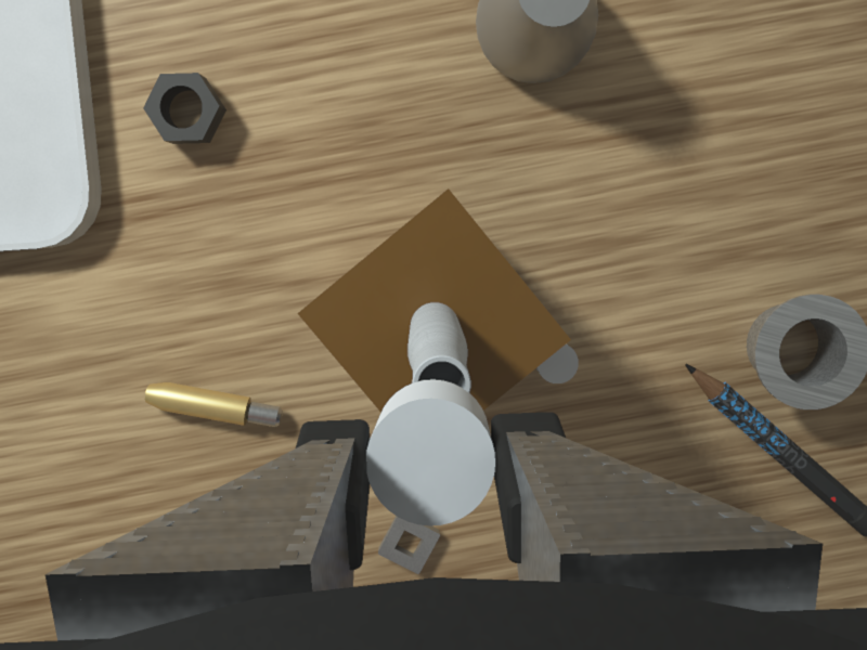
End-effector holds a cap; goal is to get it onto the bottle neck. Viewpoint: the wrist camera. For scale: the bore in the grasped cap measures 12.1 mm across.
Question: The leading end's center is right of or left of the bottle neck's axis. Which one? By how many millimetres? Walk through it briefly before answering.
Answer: Leading end at [432, 435], bottle neck at [441, 384]
Gap along the axis ≈ 40.7 mm
Pushed straight on, it lands at [430, 386]
Its miss has a component of 11.3 px left
Scale that way ≈ 5.24 px/mm
Offset = 11.3 / 5.24 = 2.2 mm
So: 2.2 mm left
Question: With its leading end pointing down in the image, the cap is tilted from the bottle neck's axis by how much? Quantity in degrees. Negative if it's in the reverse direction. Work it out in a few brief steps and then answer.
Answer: Leading end at [432, 435]
10 mm back along its center line: [431, 450]
If it were straight, that would be at [433, 452]
The difference has a component of 2.4 px up in the image
At about 7.23 px/mm, that's 2.4 / 7.23 = 0.3 mm
Its tail end leans asin(0.3 / 10) = 2° that way, so its leading end points down in the image
So: 2
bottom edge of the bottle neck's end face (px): [441, 413]
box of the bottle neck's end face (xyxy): [412, 355, 470, 413]
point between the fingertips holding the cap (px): [430, 443]
